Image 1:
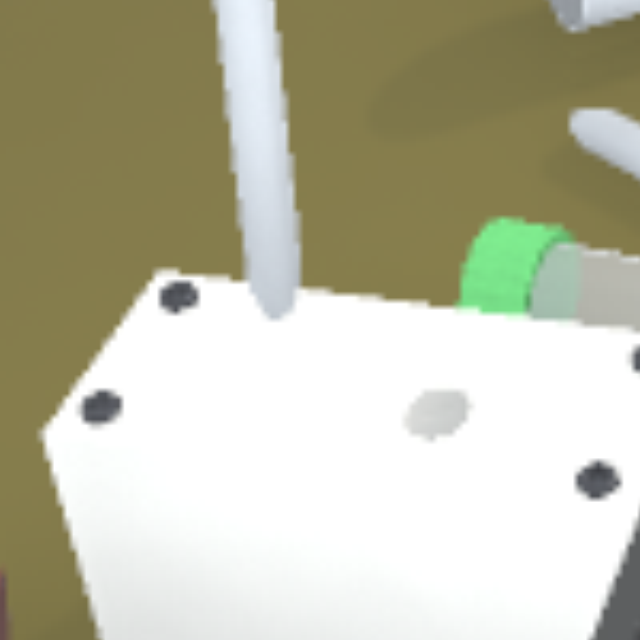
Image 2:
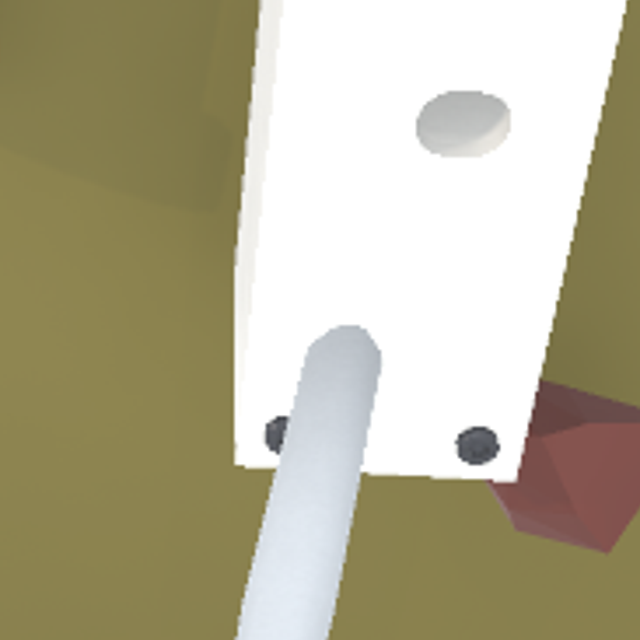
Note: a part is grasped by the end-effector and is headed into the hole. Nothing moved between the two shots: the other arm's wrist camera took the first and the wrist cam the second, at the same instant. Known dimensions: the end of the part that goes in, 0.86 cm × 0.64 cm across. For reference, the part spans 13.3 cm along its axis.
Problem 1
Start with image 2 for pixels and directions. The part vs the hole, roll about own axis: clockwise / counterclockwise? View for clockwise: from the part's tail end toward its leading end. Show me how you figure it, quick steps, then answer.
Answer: Across its leading end, its midline runs from (325, 341) to (370, 337)
Matched to the hole, that would run from (325, 336) to (370, 342)
So it's rolled about 15° counterclockwise
So: counterclockwise
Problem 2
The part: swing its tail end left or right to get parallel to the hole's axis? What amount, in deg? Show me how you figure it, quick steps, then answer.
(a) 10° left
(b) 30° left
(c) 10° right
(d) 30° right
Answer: Leading end at (348, 339)
30 mm back along its center line: (310, 505)
If it were straight, that would be at (362, 509)
The difference has a component of 50.3 px left
At about 10.11 px/mm, that's 50.3 / 10.11 = 5.0 mm
Its tail end leans asin(5.0 / 30) = 10° that way, so its leading end points right
So: c
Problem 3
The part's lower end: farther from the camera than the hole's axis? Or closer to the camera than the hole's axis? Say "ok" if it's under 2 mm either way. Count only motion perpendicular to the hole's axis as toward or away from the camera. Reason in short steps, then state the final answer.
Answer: Image 2: leading end at (348, 339), hole at (463, 124)
Image 1: leading end at (278, 308), hole at (437, 413)
Let g be the gap along the axis, d the offset away from image 2's camera, and s the offset to the right in image 2
s ≈ -15.1 mm
In image 2 it looks 20.0 mm out along the axis: 0.48 g + 0.87 d + 0.06 s = 20.0
In image 1 it looks 16.2 mm out along the axis: 0.77 g + 0.13 d - 0.63 s = 16.2
Solving: g = 5.1 mm, d = 21.2 mm
So: farther
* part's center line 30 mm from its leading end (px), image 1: (254, 91)
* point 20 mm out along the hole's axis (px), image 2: (482, 224)
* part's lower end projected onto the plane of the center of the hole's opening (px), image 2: (345, 313)
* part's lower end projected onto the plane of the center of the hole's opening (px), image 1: (285, 341)
